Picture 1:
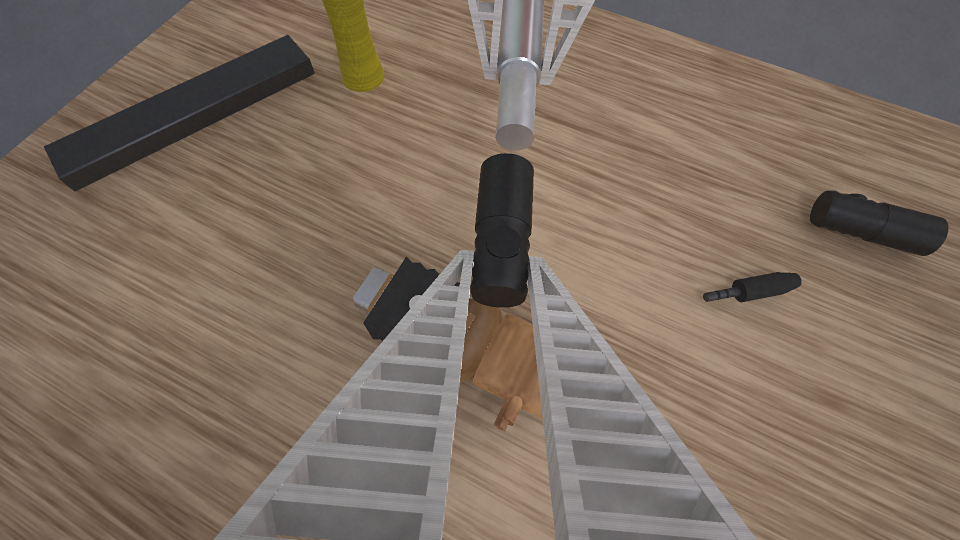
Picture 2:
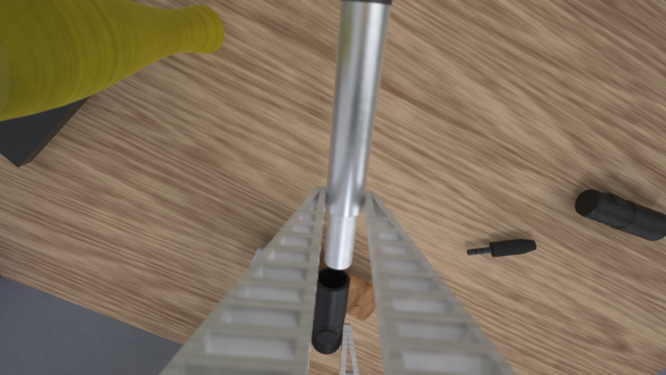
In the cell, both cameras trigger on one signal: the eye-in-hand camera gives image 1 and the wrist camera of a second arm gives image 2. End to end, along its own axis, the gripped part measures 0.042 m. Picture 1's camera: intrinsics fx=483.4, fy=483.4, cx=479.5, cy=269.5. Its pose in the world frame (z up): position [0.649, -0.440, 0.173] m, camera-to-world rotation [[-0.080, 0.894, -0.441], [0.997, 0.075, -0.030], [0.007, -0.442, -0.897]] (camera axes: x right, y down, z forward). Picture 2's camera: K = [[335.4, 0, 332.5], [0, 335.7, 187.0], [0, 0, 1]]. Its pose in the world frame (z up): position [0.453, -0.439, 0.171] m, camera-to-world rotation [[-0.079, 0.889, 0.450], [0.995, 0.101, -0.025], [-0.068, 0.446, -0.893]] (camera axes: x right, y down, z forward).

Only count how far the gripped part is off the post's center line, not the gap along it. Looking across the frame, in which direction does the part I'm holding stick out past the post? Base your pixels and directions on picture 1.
To the left.
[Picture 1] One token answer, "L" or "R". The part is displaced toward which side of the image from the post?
L
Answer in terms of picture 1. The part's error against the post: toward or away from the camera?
Away
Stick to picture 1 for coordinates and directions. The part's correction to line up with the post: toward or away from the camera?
Toward
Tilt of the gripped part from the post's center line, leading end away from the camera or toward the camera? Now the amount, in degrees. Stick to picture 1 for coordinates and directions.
0°
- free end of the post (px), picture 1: [514, 137]
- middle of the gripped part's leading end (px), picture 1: [507, 170]
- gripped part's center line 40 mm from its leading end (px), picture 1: [498, 290]
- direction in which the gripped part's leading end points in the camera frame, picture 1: [0.08, -0.89, 0.44]
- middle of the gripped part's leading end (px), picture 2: [332, 278]
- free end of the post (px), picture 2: [338, 260]
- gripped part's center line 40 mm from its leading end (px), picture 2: [326, 339]
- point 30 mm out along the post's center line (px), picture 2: [332, 310]
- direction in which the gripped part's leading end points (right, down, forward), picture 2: [0.08, -0.89, -0.45]
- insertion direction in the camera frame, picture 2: [0.08, -0.89, -0.45]
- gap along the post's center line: 11.6 mm
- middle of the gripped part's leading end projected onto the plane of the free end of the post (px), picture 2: [334, 257]
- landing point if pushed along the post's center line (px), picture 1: [509, 140]
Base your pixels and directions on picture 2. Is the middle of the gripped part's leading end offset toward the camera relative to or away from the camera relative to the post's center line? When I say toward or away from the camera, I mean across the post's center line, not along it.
away
